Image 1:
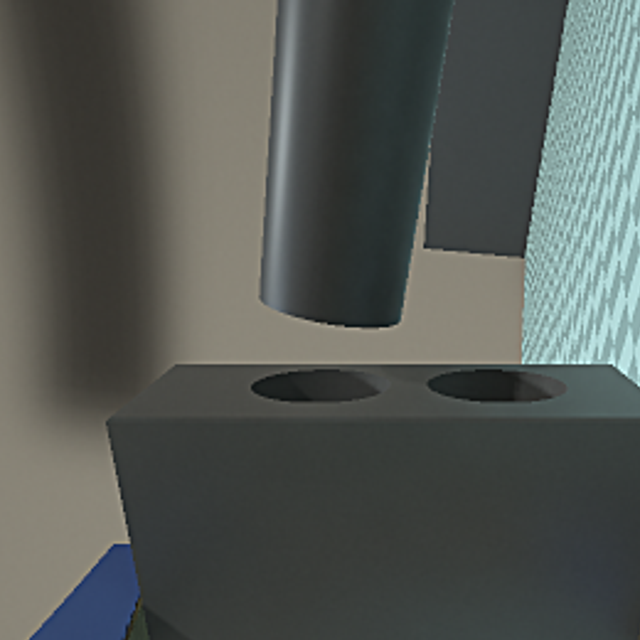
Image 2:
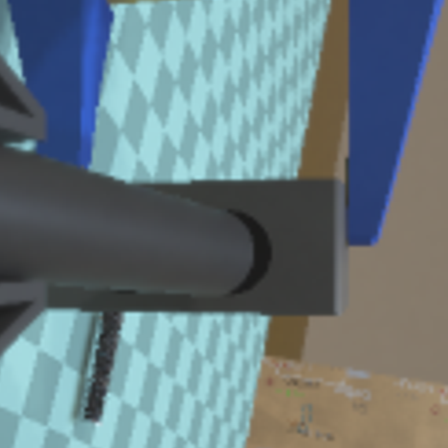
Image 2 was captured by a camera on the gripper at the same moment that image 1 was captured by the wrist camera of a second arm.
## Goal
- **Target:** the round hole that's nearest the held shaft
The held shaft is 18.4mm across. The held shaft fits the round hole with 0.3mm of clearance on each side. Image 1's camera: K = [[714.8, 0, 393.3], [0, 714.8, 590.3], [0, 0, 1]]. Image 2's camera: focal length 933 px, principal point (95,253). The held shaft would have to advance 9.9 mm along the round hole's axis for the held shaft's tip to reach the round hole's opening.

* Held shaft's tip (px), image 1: (331,307)
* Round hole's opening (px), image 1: (321,384)
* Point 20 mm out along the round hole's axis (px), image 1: (313,219)
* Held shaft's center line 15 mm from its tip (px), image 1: (346,175)
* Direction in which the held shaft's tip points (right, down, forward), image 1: [-0.17, 0.83, 0.54]
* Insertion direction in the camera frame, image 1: [0.00, 0.87, 0.49]
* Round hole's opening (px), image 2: (228,252)
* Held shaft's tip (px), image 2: (212,252)
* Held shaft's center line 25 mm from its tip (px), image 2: (165,244)
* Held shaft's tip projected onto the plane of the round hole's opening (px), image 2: (220,252)
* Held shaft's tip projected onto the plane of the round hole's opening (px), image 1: (334,384)

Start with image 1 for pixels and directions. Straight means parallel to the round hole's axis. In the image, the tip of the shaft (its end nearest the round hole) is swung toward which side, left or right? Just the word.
left

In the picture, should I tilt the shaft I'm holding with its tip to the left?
No

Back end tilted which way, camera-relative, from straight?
Toward the camera.

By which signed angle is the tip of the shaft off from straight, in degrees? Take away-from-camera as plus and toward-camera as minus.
+5°
